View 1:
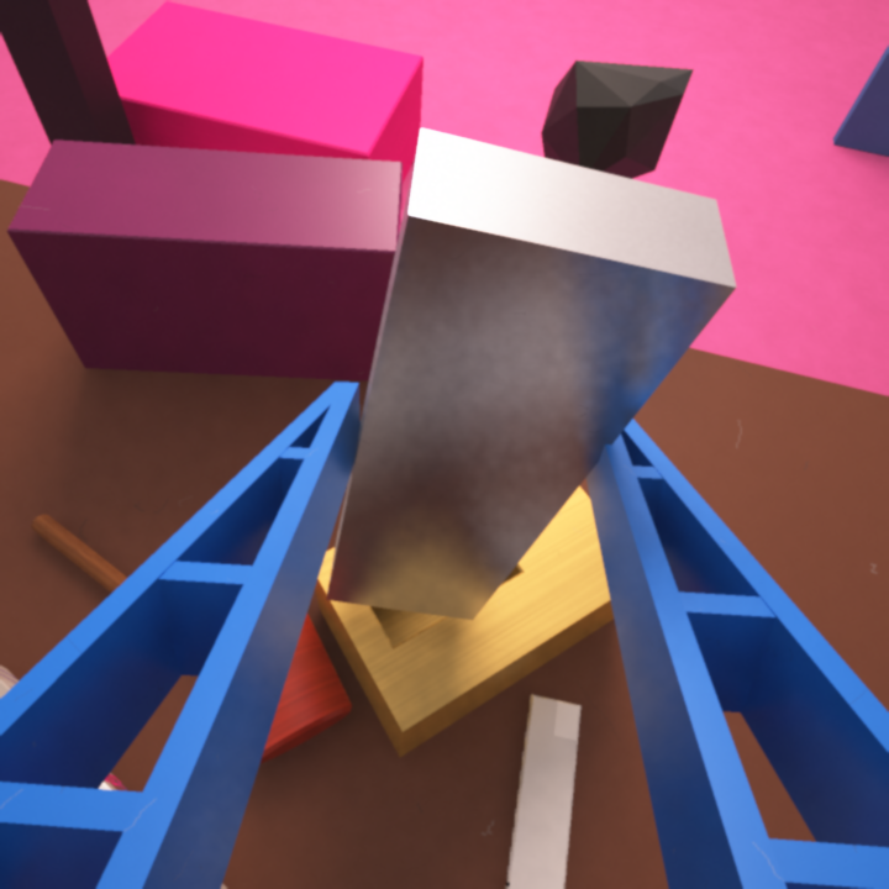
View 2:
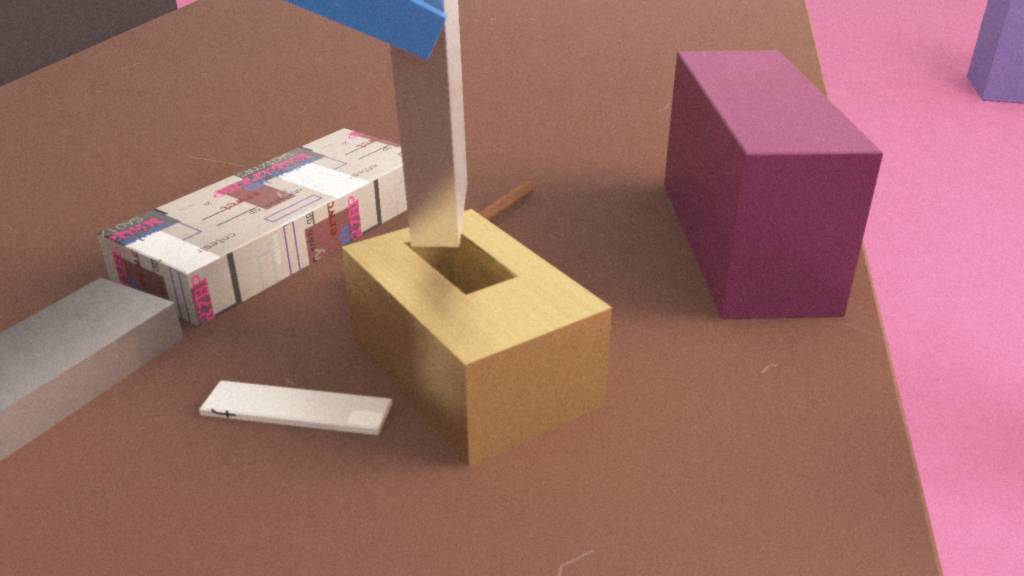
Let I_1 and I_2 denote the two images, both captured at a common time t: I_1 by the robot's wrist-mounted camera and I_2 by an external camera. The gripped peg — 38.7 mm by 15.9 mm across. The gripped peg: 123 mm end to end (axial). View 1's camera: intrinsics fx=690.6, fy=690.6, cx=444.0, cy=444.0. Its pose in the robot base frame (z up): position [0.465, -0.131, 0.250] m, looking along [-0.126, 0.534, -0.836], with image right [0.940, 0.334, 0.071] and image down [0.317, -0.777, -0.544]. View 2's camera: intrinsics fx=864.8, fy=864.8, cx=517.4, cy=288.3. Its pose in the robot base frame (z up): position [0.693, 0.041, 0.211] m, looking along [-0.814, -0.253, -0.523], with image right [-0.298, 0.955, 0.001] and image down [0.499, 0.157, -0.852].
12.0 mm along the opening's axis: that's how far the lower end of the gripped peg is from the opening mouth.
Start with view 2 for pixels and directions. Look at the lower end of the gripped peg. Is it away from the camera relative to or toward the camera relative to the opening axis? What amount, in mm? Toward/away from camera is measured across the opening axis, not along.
11.2 mm away
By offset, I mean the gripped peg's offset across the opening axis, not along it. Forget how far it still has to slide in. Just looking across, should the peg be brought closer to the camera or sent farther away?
closer
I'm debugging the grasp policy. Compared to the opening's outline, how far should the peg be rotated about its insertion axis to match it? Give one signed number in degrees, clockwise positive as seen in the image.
-36°
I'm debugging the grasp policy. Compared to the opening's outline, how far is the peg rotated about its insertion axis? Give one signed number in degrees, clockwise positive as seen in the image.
36°
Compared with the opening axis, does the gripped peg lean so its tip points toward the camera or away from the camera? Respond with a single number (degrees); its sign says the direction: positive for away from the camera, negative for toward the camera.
8
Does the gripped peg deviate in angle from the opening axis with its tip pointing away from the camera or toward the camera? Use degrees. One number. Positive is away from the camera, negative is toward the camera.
8
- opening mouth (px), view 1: (441, 578)
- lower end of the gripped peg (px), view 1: (403, 581)
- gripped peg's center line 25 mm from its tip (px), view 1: (421, 543)
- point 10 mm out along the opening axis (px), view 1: (444, 564)
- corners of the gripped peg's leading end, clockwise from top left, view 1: (335, 543), (475, 564), (472, 620), (326, 599)
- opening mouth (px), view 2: (458, 258)
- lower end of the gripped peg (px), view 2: (440, 213)
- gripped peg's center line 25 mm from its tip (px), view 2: (435, 150)
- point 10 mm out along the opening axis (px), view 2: (457, 232)
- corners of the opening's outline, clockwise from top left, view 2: (403, 241), (451, 227), (516, 276), (465, 293)
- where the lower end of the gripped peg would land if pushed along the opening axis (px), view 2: (442, 243)
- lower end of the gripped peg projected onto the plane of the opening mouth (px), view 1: (402, 597)
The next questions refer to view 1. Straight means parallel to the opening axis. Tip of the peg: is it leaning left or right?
Left.
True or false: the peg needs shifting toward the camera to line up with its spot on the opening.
False
